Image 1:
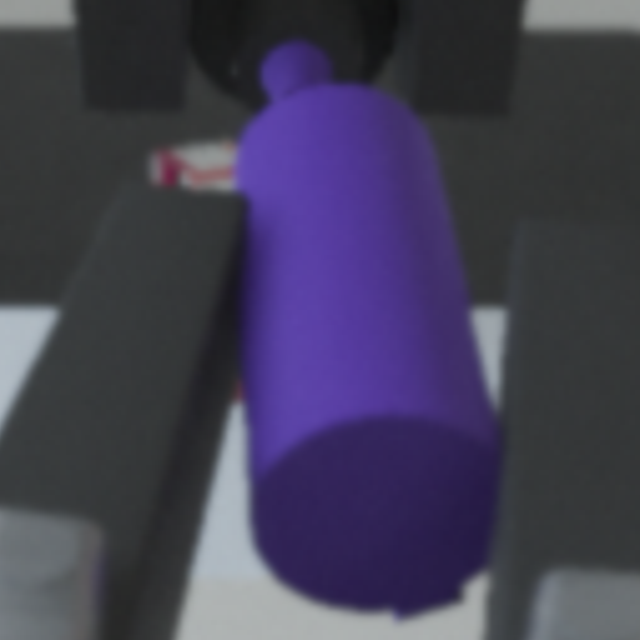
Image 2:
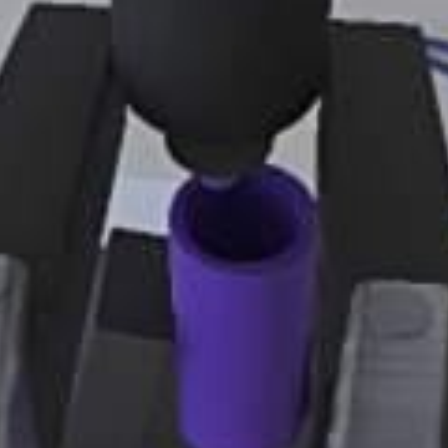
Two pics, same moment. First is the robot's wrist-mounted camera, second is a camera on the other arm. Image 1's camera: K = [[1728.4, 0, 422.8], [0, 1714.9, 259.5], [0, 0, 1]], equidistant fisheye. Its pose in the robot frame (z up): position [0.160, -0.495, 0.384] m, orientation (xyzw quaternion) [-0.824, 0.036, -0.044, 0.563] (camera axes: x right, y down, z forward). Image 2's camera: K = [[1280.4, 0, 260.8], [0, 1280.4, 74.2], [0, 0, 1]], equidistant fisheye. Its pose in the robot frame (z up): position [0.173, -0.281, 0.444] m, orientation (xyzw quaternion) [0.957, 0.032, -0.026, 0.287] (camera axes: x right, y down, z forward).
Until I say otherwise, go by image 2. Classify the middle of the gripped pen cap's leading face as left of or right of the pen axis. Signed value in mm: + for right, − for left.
3
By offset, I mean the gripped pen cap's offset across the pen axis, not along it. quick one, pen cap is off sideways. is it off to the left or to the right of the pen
to the right
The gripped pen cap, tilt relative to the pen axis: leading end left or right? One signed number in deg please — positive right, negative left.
0
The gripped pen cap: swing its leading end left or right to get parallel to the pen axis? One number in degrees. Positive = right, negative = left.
0
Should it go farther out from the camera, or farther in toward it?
Farther in toward the camera, 1 mm.
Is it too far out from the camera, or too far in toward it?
Too far out from the camera, 1 mm.
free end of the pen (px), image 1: (299, 107)
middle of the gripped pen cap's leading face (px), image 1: (334, 171)
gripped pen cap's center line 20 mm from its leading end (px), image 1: (354, 316)
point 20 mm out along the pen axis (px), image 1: (310, 240)
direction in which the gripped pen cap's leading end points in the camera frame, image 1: [-0.11, -0.54, 0.83]
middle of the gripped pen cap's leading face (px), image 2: (243, 214)
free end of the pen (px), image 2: (219, 175)
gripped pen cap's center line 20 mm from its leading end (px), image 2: (241, 321)
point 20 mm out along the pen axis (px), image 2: (218, 289)
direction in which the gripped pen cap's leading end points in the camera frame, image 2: [0.02, -0.71, -0.70]
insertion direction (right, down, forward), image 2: [0.03, -0.69, -0.72]
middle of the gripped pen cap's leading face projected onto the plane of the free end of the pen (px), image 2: (245, 165)
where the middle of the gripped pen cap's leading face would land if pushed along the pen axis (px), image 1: (329, 122)
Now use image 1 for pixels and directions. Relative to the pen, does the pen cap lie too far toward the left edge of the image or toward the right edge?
It lies too far toward the right edge.
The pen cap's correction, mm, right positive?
-2 mm
